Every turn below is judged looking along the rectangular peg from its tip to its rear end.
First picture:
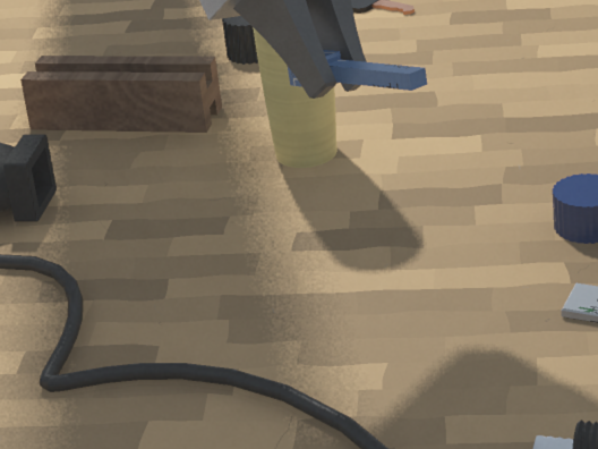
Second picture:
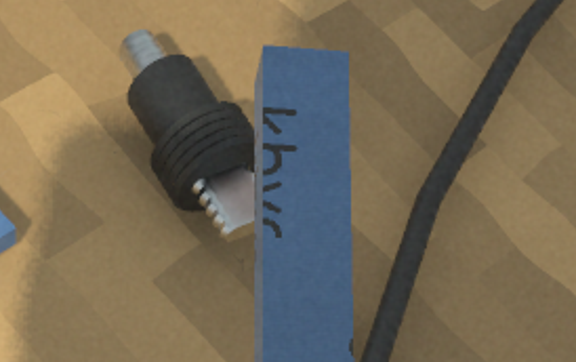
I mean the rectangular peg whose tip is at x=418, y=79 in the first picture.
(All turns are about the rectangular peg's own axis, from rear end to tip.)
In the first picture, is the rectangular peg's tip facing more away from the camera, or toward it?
Toward
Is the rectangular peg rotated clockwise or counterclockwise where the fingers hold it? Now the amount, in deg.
7° counterclockwise
